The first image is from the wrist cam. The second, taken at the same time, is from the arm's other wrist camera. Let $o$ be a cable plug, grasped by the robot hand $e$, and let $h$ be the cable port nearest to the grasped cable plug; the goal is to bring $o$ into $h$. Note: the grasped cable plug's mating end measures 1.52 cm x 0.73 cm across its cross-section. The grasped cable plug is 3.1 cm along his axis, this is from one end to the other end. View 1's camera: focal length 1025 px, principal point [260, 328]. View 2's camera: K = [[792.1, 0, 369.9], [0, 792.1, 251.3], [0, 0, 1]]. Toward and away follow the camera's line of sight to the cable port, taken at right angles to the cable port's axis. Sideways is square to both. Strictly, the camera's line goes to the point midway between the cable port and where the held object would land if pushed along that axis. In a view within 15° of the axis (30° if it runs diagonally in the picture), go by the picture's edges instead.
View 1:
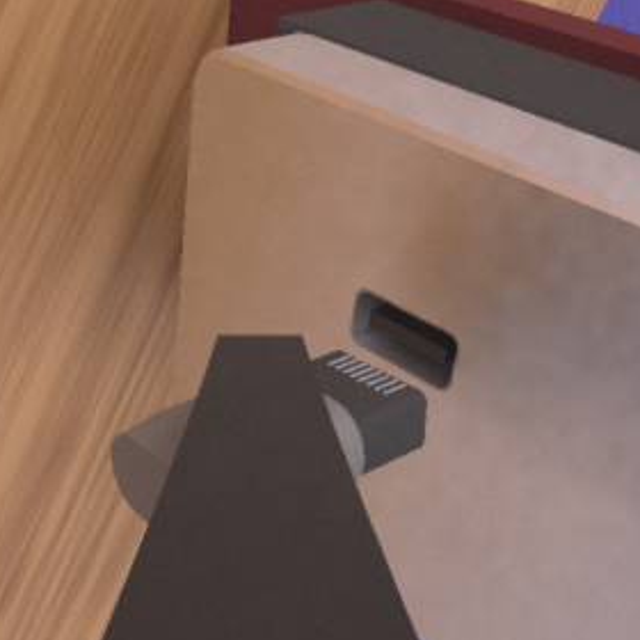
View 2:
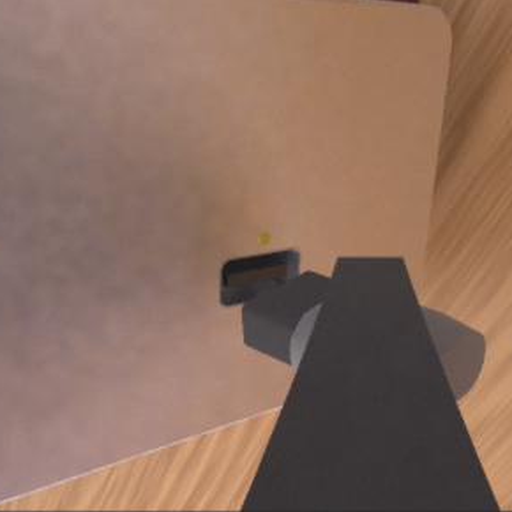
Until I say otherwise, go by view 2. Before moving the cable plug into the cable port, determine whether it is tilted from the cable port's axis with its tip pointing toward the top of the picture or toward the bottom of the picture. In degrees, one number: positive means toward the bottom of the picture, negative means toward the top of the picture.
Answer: 5
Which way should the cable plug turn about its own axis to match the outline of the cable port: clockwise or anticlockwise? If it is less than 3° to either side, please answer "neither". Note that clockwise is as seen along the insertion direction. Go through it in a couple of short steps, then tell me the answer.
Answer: Across its tip, its midline runs from [277, 284] to [279, 327]
Matched to the cable port, that would run from [279, 283] to [276, 329]
So it's rolled about 9° anticlockwise
Answer: clockwise
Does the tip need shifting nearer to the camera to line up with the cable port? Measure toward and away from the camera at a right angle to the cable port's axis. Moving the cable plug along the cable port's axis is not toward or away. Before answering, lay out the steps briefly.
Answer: View 2: tip at [278, 306], cable port at [261, 276]
View 1: tip at [379, 396], cable port at [402, 339]
Let g be the gap along the axis, d the offset away from view 2's camera, and s the offset downward in view 2
s ≈ 2.9 mm
In view 2 it looks 4.3 mm out along the axis: 0.67 g + 0.75 d - 0.01 s = 4.3
In view 1 it looks 4.6 mm across the axis (down is positive): -0.99 d - 0.17 s = 4.6
Solving: g = 12.2 mm, d = -5.1 mm
Answer: no
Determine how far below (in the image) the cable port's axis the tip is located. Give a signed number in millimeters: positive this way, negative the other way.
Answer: 2.9
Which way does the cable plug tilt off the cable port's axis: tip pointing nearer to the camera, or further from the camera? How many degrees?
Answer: nearer, 7°
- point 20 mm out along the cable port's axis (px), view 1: [298, 395]
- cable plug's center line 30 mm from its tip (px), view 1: [164, 487]
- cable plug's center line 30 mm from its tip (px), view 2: [444, 373]
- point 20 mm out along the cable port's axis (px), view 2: [341, 317]
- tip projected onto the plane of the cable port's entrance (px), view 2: [231, 281]
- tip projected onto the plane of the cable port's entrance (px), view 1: [440, 360]
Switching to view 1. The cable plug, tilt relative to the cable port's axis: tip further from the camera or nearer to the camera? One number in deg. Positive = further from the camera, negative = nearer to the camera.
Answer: -6
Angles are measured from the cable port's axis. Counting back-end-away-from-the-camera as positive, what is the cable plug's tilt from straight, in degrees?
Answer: 6 degrees
